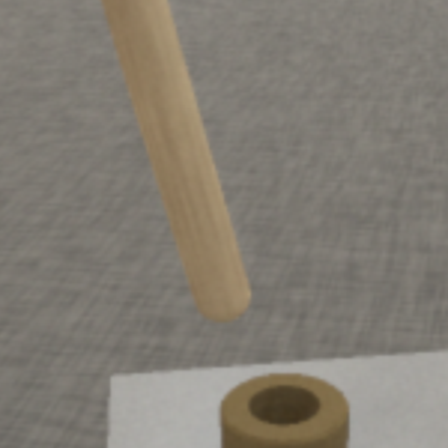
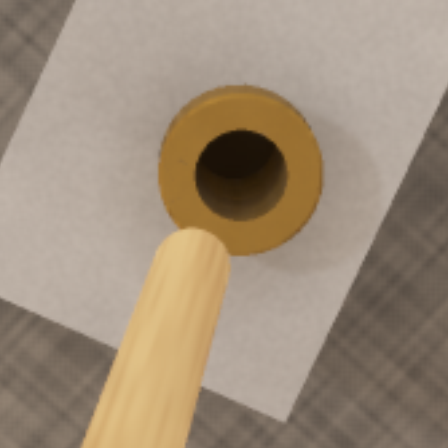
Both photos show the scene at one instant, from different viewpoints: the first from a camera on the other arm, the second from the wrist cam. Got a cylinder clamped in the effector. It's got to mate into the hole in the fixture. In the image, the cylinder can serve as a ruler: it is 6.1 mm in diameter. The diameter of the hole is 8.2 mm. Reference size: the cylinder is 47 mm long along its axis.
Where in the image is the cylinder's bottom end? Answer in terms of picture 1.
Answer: (229, 318)

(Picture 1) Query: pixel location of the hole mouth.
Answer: (284, 404)

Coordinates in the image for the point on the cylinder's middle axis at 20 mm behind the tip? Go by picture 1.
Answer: (177, 147)

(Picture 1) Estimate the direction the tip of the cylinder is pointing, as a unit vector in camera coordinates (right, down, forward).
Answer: [0.22, 0.83, 0.51]

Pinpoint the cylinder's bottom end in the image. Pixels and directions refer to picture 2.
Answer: (196, 251)

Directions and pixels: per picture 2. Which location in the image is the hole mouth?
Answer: (241, 175)

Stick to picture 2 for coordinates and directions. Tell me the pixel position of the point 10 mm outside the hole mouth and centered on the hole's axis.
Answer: (245, 197)

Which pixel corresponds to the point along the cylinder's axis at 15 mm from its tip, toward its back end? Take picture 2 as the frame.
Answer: (169, 335)

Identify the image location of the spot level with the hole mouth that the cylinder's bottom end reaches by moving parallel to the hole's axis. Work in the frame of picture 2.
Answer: (196, 224)

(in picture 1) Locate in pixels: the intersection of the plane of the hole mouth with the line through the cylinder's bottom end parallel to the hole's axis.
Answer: (233, 400)

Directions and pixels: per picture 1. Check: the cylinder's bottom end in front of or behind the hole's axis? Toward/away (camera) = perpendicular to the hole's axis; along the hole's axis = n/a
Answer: Behind

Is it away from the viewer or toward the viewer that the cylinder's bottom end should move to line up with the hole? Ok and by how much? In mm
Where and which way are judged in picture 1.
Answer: Toward, 1 mm

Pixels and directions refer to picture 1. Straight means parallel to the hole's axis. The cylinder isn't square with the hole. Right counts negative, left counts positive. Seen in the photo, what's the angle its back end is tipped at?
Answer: 13°

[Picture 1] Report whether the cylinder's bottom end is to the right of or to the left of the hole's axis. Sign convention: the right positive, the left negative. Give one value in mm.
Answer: -6

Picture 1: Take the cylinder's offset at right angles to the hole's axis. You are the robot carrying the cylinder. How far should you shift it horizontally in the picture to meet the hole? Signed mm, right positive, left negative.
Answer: +6 mm

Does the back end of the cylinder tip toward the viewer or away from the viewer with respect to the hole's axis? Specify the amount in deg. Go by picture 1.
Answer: Away, 1°

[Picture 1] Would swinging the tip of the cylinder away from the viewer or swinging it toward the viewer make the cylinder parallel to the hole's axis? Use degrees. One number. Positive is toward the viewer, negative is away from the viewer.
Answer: -1
